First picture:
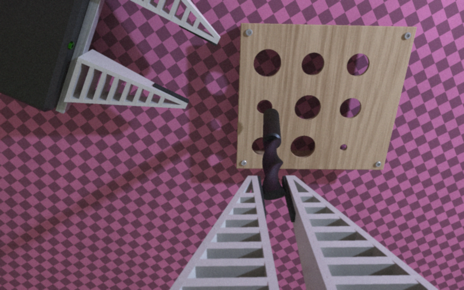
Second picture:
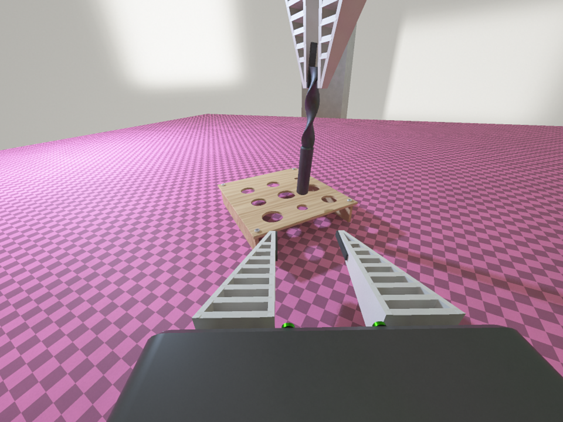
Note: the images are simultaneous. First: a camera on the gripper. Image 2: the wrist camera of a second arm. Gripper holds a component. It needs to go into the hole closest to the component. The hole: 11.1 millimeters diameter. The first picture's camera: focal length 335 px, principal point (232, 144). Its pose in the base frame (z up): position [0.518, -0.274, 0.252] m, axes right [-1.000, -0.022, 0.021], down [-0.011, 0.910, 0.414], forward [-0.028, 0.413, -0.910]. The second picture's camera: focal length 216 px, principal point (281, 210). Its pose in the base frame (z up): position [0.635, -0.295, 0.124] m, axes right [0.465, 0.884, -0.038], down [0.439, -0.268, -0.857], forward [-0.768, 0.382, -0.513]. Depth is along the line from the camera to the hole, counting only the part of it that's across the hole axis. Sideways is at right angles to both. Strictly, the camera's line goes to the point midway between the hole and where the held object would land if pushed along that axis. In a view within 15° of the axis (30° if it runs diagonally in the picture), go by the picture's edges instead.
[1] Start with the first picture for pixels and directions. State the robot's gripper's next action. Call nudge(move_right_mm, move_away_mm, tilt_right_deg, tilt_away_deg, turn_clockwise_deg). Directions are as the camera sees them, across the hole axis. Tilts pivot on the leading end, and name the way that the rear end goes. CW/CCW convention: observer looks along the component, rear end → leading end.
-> nudge(-2.3, -2.3, 7, 1, 0)
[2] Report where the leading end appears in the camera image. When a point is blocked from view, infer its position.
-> (271, 115)
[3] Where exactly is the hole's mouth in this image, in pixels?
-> (264, 107)
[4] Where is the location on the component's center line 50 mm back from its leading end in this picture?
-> (272, 147)
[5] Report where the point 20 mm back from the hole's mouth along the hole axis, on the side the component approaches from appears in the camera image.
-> (267, 116)
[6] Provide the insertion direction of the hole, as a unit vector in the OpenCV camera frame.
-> [-0.02, -0.41, 0.91]
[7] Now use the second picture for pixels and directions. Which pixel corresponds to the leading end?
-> (302, 192)
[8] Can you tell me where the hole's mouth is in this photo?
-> (302, 207)
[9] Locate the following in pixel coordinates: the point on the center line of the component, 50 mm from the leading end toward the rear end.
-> (308, 137)
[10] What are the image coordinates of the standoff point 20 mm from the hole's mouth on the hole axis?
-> (302, 187)
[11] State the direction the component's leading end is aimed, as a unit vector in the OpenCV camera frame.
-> [-0.04, 0.81, 0.58]
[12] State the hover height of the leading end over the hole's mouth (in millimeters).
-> 13.3 mm
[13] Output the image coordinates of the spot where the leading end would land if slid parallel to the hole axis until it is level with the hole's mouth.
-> (301, 205)
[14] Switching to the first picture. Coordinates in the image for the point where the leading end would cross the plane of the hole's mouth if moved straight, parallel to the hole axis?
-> (268, 108)
